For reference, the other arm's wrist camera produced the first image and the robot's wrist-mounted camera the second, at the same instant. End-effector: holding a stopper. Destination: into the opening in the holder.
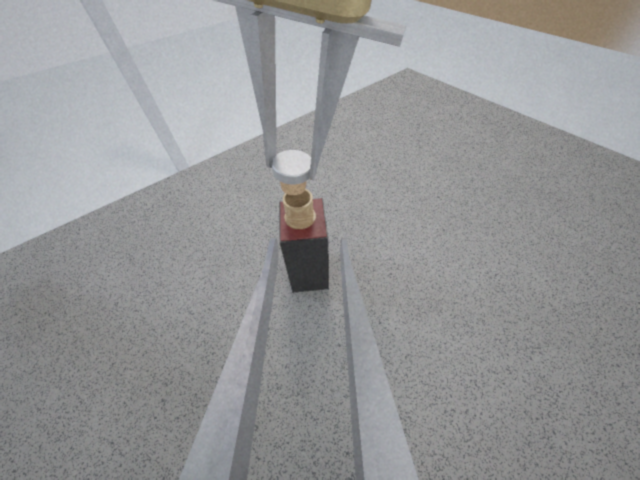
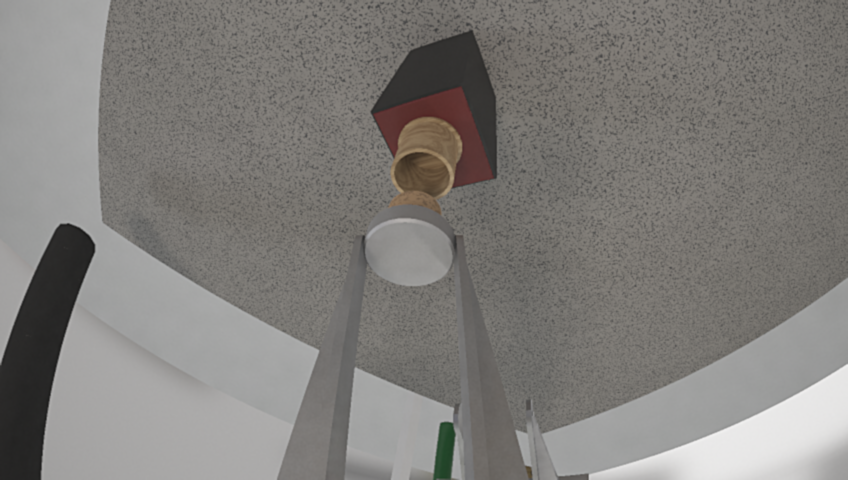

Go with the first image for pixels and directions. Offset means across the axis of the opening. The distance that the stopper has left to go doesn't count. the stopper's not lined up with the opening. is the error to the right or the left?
to the left
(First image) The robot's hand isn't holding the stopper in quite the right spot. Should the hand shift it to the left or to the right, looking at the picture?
It should shift it to the right.
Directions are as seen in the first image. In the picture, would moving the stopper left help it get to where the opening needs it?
No
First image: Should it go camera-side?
No.
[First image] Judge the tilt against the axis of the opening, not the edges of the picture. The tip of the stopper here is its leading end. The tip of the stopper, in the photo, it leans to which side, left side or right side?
left
